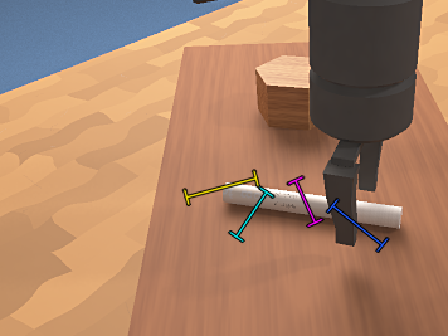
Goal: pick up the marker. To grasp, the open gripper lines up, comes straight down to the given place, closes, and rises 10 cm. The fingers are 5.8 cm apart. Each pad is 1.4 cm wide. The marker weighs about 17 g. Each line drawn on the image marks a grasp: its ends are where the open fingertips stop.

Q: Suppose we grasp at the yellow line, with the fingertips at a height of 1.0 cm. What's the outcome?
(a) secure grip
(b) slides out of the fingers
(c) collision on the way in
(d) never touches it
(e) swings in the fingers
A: b
